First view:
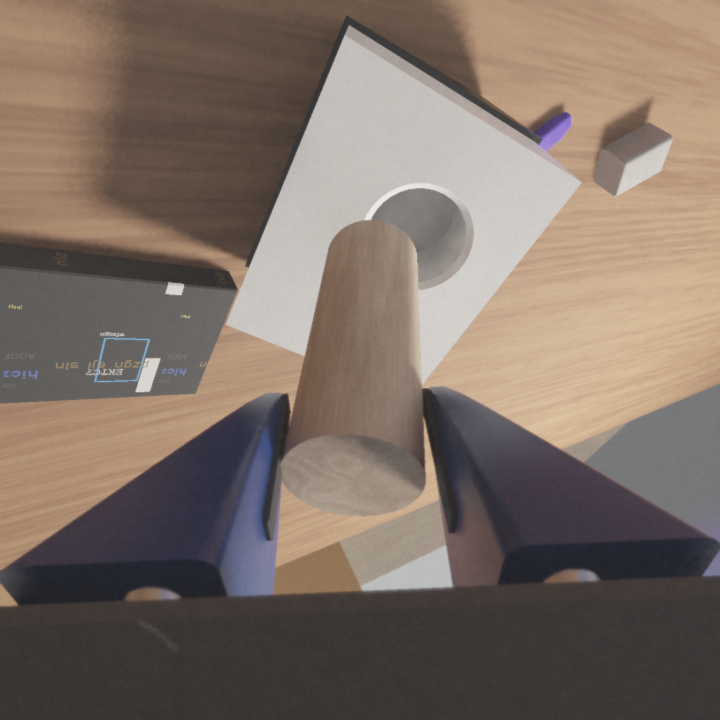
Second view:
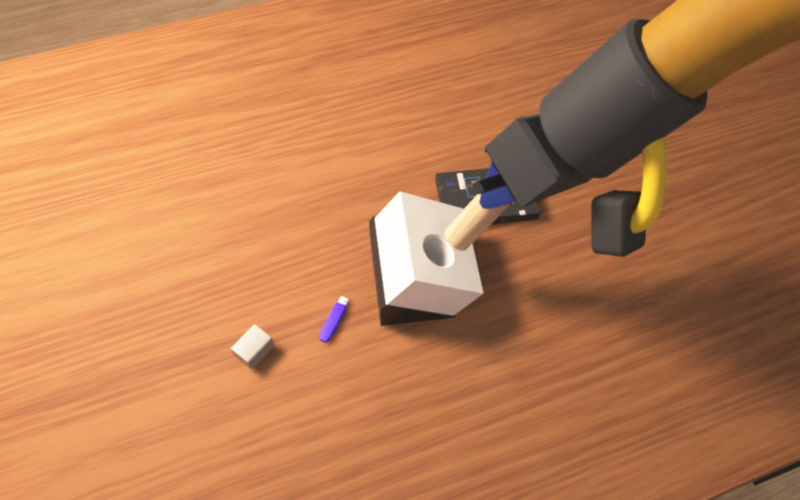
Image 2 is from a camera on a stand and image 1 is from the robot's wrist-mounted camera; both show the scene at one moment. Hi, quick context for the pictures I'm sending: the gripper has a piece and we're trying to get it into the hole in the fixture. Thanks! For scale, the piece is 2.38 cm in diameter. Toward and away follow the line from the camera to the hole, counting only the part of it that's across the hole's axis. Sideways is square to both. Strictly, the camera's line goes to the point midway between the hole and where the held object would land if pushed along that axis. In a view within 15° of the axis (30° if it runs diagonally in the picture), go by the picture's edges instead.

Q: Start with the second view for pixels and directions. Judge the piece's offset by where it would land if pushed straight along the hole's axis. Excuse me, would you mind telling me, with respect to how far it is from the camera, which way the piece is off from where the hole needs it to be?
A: Too far from the camera

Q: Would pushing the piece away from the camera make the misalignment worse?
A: Yes

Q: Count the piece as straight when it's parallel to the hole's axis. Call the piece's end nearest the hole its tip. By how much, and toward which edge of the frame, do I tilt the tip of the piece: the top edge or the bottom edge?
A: 4.7° toward the top edge

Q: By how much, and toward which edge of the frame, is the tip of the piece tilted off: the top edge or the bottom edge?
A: 4.7° toward the bottom edge

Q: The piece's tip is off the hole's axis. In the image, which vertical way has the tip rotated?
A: Down

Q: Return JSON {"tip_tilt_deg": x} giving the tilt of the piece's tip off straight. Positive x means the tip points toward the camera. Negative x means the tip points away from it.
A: {"tip_tilt_deg": 4.9}

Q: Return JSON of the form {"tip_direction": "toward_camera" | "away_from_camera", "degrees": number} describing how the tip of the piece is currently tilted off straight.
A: {"tip_direction": "toward_camera", "degrees": 4.9}
